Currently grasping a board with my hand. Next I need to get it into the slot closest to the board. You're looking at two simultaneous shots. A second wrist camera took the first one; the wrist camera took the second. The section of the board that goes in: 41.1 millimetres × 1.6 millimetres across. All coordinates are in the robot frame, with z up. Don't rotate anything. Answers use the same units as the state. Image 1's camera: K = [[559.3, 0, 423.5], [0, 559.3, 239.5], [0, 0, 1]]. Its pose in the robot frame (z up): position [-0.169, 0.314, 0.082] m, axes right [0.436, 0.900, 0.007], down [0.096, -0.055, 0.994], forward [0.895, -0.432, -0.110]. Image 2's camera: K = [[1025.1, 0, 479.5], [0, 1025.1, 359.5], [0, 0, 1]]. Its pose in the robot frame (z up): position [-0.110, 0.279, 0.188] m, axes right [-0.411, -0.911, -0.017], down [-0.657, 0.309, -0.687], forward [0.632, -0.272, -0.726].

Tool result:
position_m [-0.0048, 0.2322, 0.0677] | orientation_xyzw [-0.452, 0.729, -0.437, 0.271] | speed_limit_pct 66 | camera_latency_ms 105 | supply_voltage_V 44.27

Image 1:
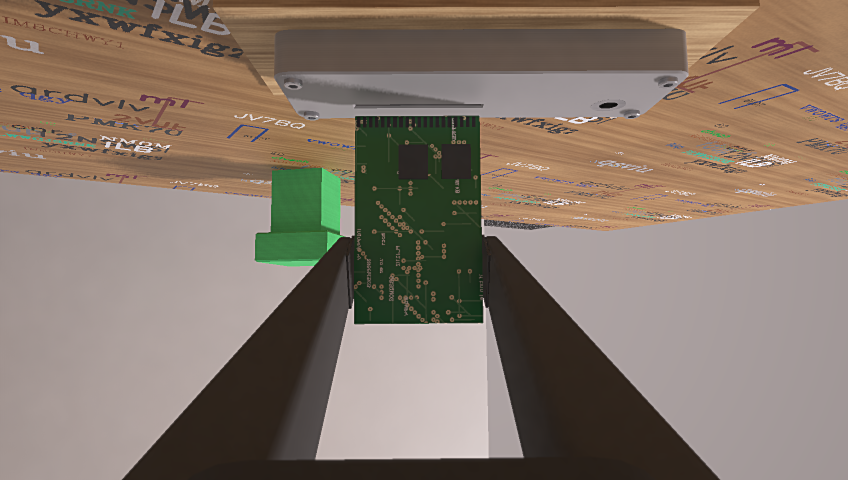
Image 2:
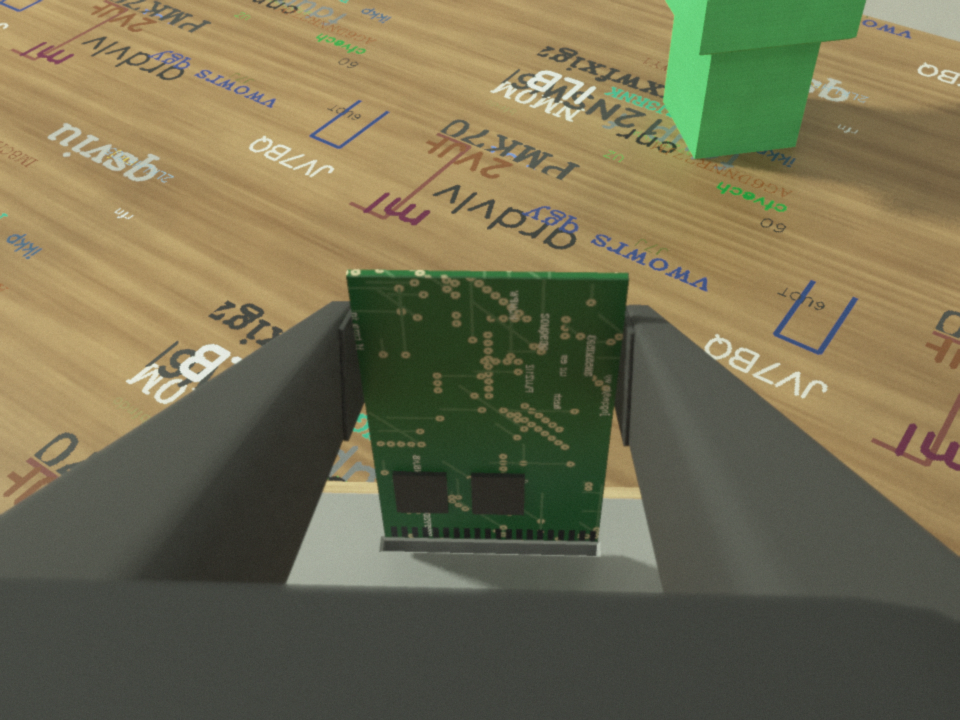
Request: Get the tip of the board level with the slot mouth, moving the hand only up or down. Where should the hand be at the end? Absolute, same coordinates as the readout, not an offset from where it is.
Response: [-0.0048, 0.2322, 0.0641]
